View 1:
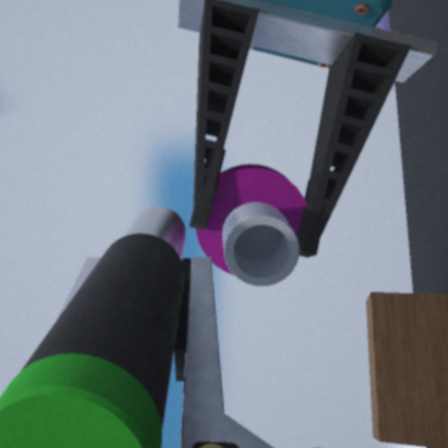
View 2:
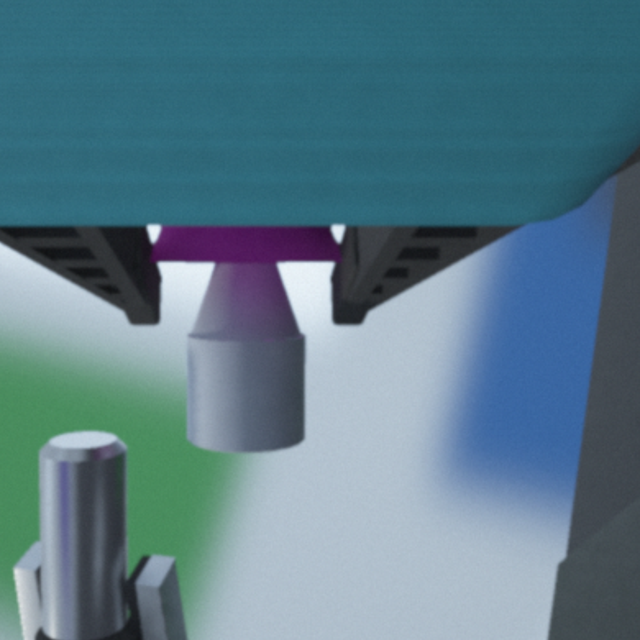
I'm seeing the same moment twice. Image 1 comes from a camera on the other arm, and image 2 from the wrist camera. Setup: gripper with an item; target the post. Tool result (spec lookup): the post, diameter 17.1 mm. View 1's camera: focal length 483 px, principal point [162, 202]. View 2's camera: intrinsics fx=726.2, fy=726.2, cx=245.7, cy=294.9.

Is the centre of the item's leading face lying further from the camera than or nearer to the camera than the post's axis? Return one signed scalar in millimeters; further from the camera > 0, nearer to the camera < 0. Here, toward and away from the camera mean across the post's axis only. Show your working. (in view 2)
View 2: leading end at [246, 437], post at [83, 439]
View 1: leading end at [261, 251], post at [159, 231]
Let g be the gap along the axis, d the offset away from view 2's camera, and s the offset to the right in view 2
s ≈ 32.1 mm
In view 2 it looks -1.3 mm out along the axis: 0.97 g + 0.24 d - 0.03 s = -1.3
In view 1 it looks 6.0 mm out along the axis: 0.28 g - 0.96 d + 0.02 s = 6.0
Solving: g = 1.0 mm, d = -5.3 mm
Final answer: -5.3
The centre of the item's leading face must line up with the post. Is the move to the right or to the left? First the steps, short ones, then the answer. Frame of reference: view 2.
Leading end at [246, 437], post at [83, 439]
Gap along the axis ≈ 0.9 mm
Pushed straight on, it lands at [246, 441]
Its miss has a component of 162.7 px to the right
Scale that way ≈ 5.07 px/mm
Offset = 162.7 / 5.07 = 32.1 mm
Final answer: Left
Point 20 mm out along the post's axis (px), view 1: [165, 216]
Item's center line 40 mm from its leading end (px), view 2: [245, 233]
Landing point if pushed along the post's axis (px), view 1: [261, 252]
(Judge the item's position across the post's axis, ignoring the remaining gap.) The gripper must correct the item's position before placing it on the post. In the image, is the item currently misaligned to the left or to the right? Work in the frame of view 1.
To the right
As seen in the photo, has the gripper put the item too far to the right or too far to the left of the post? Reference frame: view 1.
It has put it too far to the right.
